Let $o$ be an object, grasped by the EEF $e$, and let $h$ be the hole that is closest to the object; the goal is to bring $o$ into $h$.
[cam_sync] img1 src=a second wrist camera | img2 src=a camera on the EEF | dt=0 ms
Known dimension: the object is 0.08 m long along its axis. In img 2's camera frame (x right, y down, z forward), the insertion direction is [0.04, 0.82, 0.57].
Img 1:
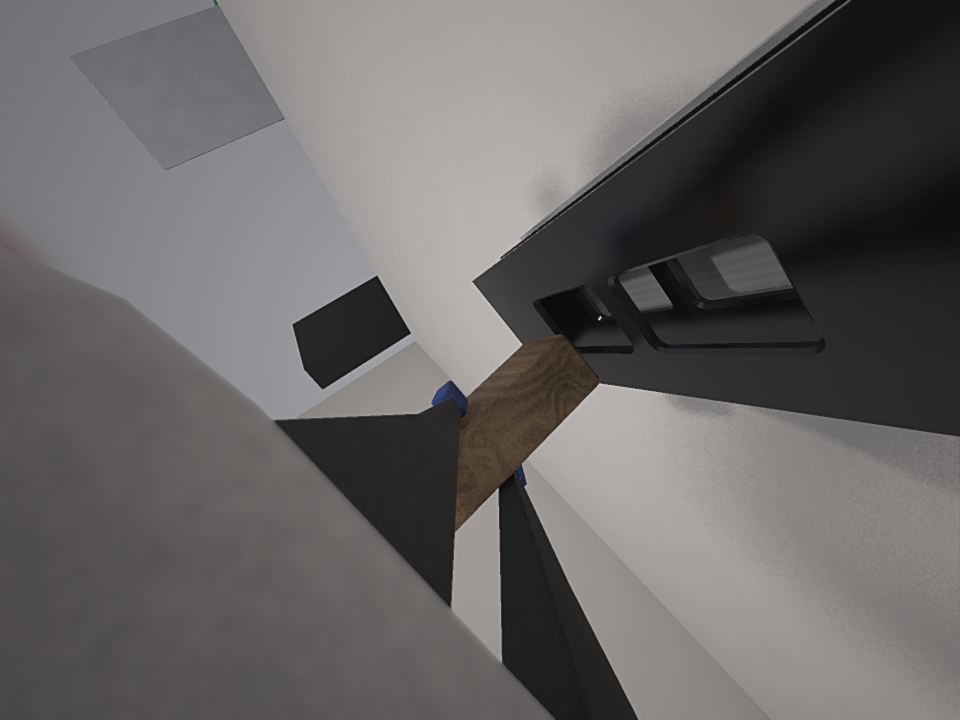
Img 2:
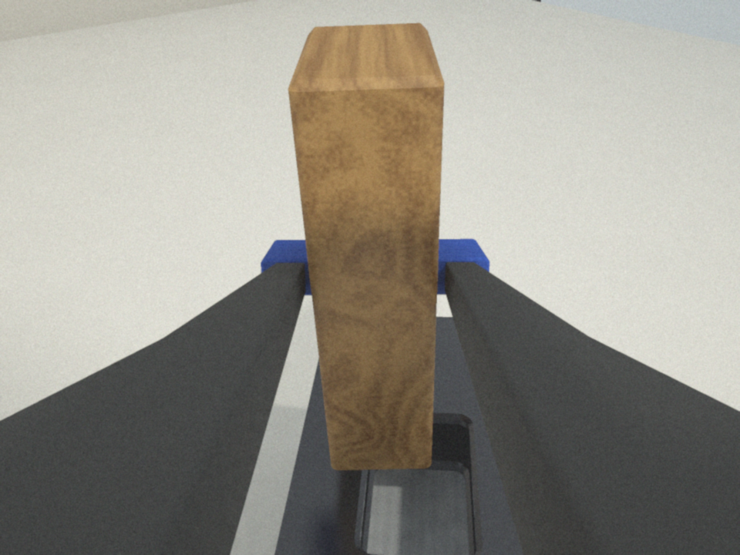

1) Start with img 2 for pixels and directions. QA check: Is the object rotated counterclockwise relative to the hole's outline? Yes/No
Yes
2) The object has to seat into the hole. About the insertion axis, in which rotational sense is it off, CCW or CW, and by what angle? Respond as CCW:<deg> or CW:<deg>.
CCW:5
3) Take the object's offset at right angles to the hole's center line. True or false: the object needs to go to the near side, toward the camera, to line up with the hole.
True
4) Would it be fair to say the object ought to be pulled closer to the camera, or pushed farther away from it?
pulled
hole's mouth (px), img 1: [576, 324]
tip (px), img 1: [560, 358]
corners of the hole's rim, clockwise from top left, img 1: [532, 303], [588, 286], [634, 351], [568, 351]
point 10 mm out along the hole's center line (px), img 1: [555, 344]
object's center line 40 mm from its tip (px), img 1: [479, 437]
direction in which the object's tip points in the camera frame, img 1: [0.72, -0.66, 0.19]
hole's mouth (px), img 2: [419, 476]
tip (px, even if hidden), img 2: [380, 412]
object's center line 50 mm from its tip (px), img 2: [373, 219]
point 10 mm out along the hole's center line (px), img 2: [419, 446]
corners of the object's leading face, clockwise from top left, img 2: [343, 367], [416, 365], [425, 467], [337, 469]
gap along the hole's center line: 6.9 mm
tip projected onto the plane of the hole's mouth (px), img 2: [381, 433]
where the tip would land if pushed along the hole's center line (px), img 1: [573, 345]
